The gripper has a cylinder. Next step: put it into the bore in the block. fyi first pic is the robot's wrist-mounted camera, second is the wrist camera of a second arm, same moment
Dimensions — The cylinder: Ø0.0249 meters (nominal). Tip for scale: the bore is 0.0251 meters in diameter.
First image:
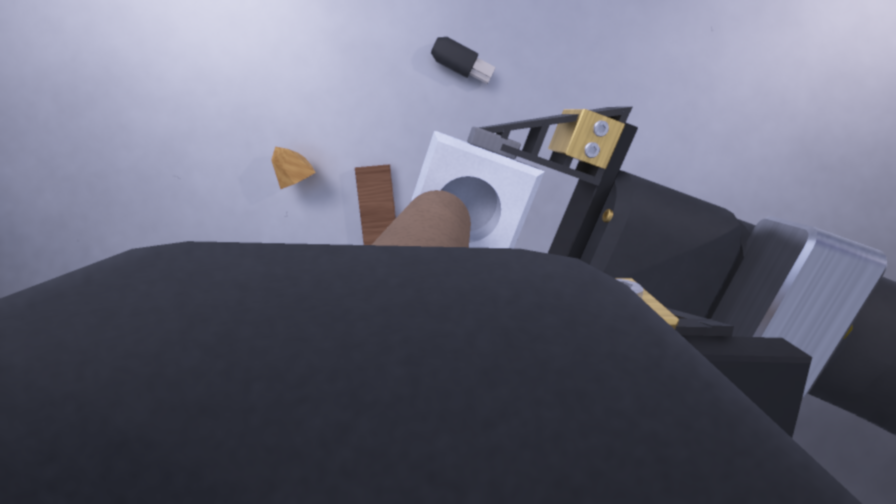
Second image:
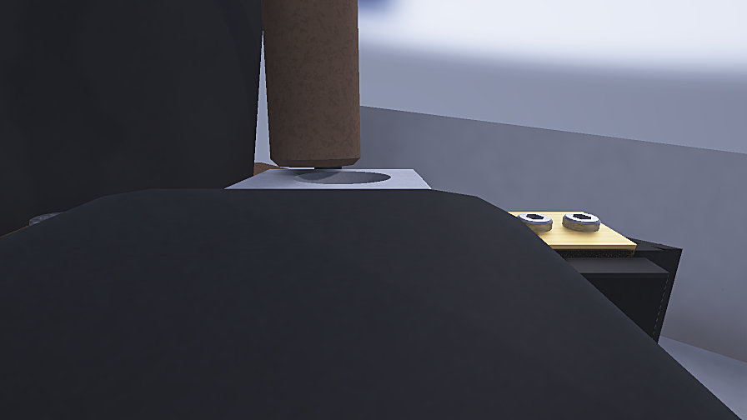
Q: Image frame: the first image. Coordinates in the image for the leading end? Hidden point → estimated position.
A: (437, 222)
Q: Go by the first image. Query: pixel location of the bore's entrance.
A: (467, 209)
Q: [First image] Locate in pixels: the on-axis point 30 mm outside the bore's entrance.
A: (469, 226)
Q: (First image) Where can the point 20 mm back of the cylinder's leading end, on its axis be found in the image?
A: (432, 234)
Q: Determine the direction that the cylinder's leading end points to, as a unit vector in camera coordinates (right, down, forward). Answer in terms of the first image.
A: [0.07, -0.26, 0.96]
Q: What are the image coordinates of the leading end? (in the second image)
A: (316, 165)
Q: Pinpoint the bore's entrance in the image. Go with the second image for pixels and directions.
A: (342, 177)
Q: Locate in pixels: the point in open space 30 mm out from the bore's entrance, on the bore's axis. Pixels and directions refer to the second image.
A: (340, 53)
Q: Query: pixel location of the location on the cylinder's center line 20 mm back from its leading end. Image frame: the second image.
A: (313, 91)
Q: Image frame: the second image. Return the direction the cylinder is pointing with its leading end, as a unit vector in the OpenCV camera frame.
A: [0.01, 0.99, 0.17]
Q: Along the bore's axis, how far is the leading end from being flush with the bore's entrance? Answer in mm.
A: 2.1 mm
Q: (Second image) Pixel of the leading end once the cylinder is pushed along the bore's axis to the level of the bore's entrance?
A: (316, 172)
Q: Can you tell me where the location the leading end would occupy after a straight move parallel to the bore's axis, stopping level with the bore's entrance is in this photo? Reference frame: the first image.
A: (437, 221)
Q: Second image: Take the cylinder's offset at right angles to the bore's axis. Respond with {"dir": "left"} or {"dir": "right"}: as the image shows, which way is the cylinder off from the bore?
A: {"dir": "left"}
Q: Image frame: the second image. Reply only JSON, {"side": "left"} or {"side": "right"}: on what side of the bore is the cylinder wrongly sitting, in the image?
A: {"side": "left"}
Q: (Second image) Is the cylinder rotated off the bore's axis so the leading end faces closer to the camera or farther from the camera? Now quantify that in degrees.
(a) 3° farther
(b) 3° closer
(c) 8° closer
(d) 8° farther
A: b
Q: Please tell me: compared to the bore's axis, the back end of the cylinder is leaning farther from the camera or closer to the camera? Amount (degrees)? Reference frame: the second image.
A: 3° farther
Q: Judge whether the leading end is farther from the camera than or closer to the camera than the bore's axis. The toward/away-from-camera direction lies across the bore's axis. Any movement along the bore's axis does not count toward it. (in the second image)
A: Farther
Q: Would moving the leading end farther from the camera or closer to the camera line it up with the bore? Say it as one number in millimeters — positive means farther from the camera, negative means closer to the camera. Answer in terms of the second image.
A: -10.0
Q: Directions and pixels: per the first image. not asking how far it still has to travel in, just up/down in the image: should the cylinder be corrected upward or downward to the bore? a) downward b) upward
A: b
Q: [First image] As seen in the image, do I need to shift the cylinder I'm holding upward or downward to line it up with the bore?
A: upward
